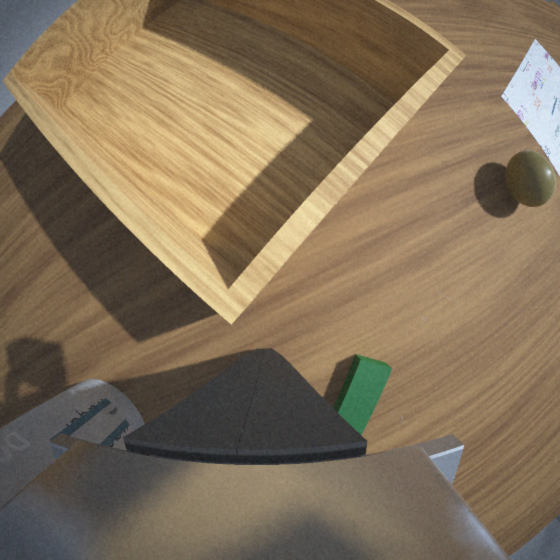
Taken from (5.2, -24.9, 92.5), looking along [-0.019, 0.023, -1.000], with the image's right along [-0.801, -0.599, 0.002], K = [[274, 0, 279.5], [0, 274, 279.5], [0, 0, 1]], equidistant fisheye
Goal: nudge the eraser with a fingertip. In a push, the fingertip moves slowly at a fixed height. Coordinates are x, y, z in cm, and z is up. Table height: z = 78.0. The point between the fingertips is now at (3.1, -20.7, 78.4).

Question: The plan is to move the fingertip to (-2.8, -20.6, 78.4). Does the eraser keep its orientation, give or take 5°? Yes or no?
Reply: No

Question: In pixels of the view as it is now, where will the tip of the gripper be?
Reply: (345, 414)

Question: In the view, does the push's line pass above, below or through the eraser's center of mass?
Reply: Below it

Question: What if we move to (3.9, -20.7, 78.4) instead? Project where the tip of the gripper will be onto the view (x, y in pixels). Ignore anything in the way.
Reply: (252, 349)

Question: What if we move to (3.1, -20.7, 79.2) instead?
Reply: (264, 362)

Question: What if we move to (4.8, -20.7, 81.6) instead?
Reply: (228, 358)
